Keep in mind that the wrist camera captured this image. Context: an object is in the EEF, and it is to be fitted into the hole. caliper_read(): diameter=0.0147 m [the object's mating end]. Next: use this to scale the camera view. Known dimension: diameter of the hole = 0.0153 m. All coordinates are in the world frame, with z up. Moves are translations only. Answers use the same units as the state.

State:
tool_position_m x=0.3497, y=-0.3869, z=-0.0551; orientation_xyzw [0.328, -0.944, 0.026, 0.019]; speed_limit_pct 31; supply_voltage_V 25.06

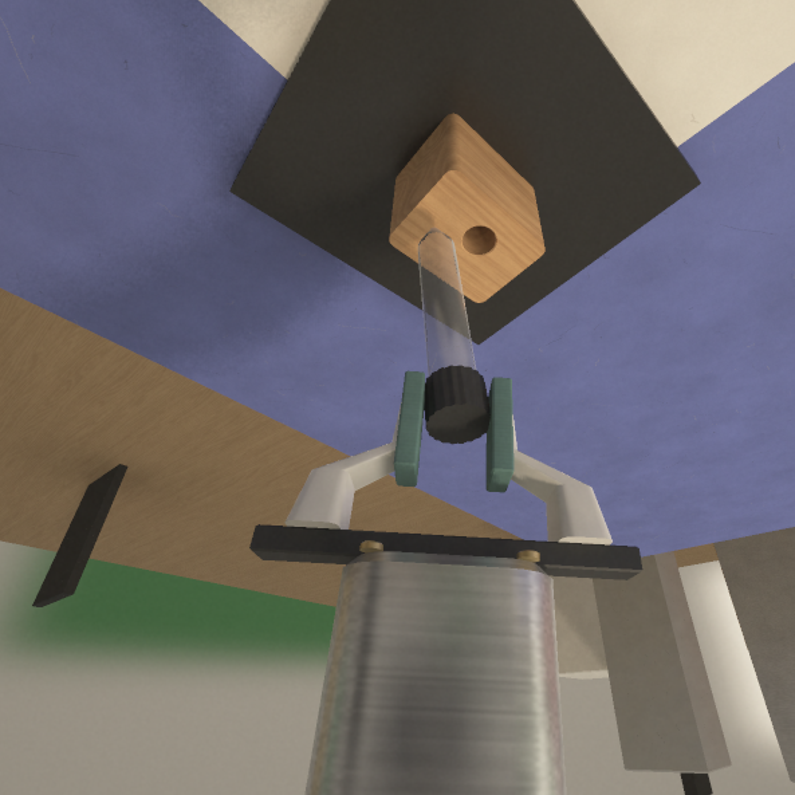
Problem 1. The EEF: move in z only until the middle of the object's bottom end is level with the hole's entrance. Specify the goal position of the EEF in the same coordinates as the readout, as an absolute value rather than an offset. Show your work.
Now at x=0.3497, y=-0.3869, z=-0.0551
Move by x=0.0000, y=0.0000, z=-0.0132
x: 0.3497 + 0.0000 = 0.3497
y: -0.3869 + 0.0000 = -0.3869
z: -0.0551 - 0.0132 = -0.0683
=> x=0.3497, y=-0.3869, z=-0.0683
